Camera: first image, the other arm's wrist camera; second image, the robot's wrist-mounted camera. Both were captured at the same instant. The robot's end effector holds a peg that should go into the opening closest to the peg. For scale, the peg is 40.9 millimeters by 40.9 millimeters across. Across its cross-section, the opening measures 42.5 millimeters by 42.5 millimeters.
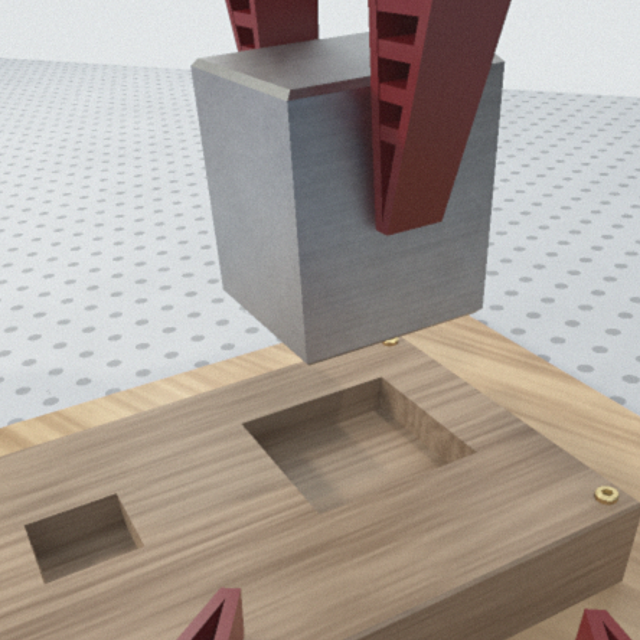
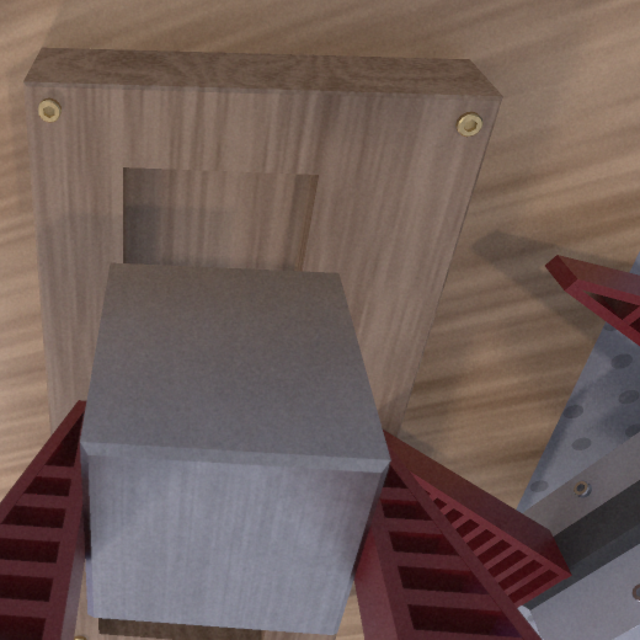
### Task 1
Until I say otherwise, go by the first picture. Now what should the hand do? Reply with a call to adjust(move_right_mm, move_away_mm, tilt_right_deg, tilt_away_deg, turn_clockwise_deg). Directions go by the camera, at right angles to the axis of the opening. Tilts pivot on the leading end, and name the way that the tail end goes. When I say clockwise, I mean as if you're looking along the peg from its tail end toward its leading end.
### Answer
adjust(0.6, 0.2, 0, 0, 0)
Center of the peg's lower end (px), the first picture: (346, 303)
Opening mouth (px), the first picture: (354, 437)
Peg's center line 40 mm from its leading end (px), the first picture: (339, 98)
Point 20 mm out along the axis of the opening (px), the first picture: (351, 365)
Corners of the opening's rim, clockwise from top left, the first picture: (241, 423), (381, 376), (477, 452), (319, 514)
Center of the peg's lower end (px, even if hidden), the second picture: (214, 351)
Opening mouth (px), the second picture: (213, 253)
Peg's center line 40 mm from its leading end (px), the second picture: (220, 516)
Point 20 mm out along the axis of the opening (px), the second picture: (214, 303)
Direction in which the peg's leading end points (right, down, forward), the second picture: [0.08, -0.59, 0.80]
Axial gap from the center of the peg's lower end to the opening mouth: 35.3 mm
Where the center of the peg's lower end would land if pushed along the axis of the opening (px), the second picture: (212, 256)
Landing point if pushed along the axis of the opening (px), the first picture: (351, 437)
